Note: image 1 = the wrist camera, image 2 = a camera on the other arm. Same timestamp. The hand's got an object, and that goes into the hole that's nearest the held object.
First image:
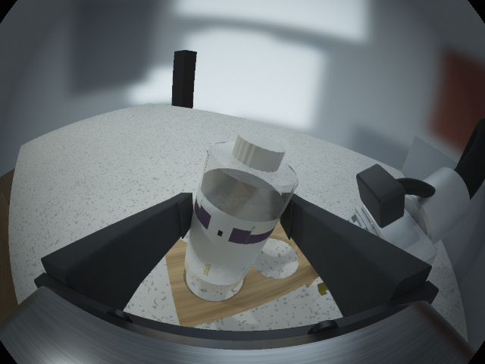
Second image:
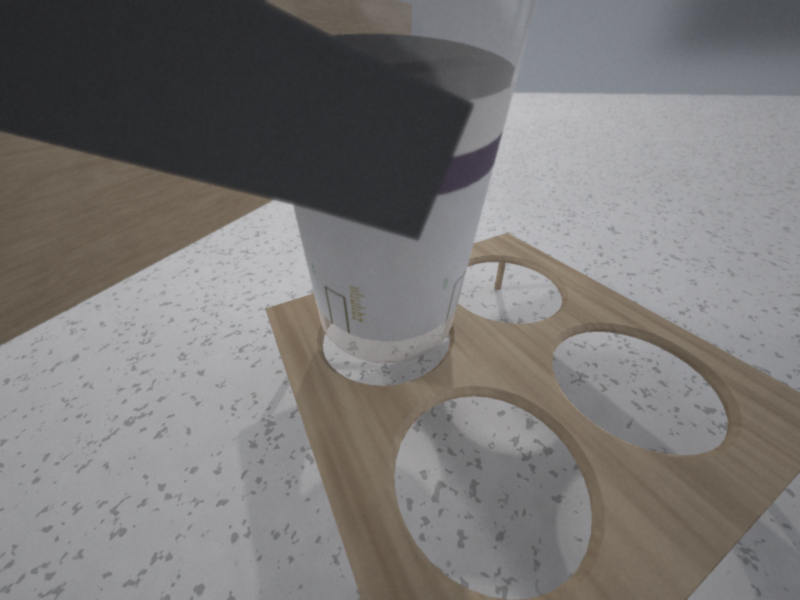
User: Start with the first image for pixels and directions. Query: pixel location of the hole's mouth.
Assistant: [214, 273]
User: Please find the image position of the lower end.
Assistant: [214, 266]
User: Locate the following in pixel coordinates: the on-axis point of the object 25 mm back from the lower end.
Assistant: [220, 251]
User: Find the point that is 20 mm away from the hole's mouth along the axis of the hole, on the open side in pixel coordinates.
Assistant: [214, 263]
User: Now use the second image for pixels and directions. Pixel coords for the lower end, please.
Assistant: [387, 308]
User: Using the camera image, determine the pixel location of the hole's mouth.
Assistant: [386, 330]
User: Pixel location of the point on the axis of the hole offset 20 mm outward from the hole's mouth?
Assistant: [383, 295]
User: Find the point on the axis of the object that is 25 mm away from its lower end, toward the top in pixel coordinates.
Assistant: [388, 265]
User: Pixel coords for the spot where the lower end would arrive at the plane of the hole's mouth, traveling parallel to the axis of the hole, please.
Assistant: [388, 330]
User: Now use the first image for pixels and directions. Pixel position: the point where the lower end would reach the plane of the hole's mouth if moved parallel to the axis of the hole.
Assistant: [214, 272]
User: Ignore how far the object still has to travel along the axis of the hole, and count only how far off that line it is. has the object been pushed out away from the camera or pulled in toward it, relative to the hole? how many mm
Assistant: pushed out away from the camera, 1.4 mm
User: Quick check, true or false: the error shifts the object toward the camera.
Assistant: False
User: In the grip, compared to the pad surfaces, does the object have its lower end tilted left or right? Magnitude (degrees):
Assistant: 18° left
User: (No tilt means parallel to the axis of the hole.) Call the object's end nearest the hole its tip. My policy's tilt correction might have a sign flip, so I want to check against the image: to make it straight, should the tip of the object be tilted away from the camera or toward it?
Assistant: The tip should be tilted away from the camera.
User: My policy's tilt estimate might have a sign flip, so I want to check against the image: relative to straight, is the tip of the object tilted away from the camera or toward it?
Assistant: The tip is tilted toward the camera.
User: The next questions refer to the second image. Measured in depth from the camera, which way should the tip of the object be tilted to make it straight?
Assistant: Toward the camera
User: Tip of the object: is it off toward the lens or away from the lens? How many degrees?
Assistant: Away from the lens, 11°
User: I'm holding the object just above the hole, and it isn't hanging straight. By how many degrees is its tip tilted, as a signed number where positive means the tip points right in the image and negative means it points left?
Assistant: -3°
